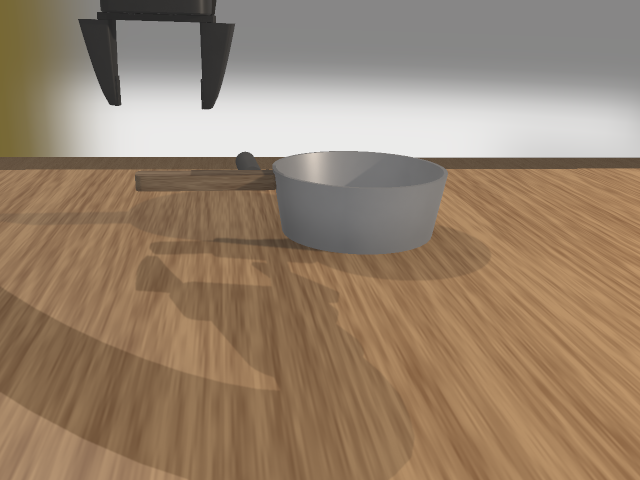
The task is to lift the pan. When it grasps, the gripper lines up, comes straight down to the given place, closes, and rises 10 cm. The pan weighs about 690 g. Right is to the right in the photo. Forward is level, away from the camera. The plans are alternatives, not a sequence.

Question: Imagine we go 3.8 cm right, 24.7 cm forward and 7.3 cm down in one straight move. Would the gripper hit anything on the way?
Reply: No.

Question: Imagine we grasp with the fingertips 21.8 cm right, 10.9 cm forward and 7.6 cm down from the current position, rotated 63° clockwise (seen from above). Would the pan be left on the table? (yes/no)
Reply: yes
